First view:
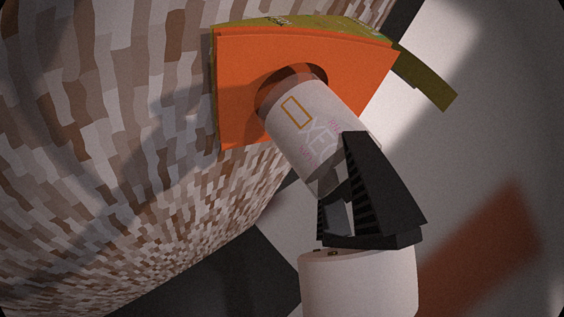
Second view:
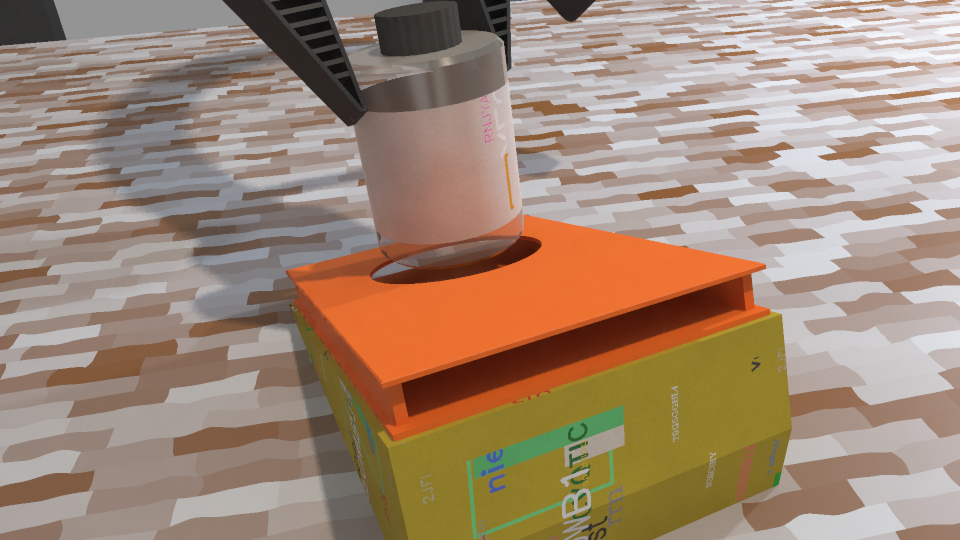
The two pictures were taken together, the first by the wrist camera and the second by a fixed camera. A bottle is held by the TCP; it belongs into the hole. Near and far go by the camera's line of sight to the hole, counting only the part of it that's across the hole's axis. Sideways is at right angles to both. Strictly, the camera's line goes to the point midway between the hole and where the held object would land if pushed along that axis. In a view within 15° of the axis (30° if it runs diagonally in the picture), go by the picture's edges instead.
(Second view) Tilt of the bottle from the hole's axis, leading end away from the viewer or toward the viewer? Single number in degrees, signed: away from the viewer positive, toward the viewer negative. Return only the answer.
13
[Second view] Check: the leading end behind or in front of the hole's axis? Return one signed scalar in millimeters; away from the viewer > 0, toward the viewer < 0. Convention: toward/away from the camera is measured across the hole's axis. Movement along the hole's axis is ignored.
7.6
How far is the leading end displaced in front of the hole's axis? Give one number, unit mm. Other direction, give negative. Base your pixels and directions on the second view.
-7.6
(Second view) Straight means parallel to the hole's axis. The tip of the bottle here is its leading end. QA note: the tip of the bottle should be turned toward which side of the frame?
Right
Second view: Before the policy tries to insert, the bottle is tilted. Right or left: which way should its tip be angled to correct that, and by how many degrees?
Right, 2 degrees
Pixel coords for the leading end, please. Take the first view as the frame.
[288, 100]
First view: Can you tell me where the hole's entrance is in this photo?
[293, 96]
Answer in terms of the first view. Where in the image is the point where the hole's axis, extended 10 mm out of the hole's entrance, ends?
[298, 105]
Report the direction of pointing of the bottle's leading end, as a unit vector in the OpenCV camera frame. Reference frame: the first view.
[-0.56, -0.77, 0.30]
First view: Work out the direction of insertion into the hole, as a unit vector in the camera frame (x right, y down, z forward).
[-0.38, -0.82, 0.43]
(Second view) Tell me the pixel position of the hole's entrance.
[455, 257]
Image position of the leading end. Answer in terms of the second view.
[452, 237]
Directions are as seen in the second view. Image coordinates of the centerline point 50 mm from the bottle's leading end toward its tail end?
[430, 104]
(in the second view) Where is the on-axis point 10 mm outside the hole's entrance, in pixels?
[450, 230]
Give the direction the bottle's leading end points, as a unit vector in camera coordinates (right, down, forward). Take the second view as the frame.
[0.13, 0.88, 0.45]
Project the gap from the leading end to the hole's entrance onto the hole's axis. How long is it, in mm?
6.0 mm
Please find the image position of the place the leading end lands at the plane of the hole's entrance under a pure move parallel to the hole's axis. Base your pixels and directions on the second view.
[455, 253]
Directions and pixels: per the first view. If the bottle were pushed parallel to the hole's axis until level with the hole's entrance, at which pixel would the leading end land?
[285, 94]
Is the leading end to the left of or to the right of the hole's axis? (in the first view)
Left
